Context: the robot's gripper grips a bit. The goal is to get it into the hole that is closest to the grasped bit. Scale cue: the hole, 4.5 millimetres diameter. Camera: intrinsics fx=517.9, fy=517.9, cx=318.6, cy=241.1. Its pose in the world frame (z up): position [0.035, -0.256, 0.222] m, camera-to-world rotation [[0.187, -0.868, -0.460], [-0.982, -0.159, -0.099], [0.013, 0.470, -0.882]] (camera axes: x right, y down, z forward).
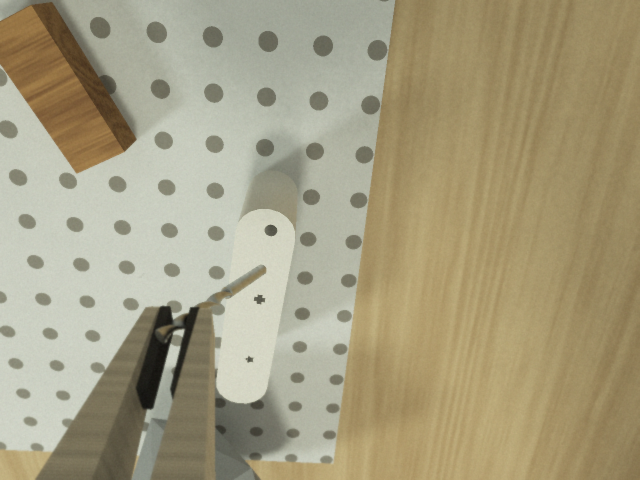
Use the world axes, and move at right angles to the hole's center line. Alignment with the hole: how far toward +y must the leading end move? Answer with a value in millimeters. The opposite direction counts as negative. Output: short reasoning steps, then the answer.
Move to the right ≈ 0.8 mm, along [0.00, -1.00, 0.00]
Move further from the camera ≈ -0.2 mm, along [-1.00, 0.00, 0.00]
y: 0.8 × -1.0 + -0.2 × 0.0 = -0.8 mm
=> -0.8

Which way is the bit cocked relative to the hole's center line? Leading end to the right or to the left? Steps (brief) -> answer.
Leading end at [262, 269]
50 mm back along its center line: [173, 328]
If it were straight, that would be at [242, 390]
The difference has a component of 77.3 px to the left
At about 4.8 px/mm, that's 77.3 / 4.8 = 16.1 mm
Its tail end leans asin(16.1 / 50) = 19° that way, so its leading end points to the right
=> right

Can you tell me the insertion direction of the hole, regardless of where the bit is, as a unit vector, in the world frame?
[0.00, 0.00, -1.00]

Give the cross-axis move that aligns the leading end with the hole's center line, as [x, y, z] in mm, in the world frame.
[0.2, -0.8, 0.0]

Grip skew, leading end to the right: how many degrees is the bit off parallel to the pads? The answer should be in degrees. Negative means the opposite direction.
17

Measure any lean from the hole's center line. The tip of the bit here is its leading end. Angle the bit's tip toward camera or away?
toward

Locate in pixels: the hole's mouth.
[270, 230]

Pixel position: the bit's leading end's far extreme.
[260, 274]

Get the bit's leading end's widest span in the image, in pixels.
11

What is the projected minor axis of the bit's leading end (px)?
10

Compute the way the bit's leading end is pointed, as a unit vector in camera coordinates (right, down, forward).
[0.27, -0.19, 0.94]

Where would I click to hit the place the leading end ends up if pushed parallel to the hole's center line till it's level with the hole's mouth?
[268, 230]
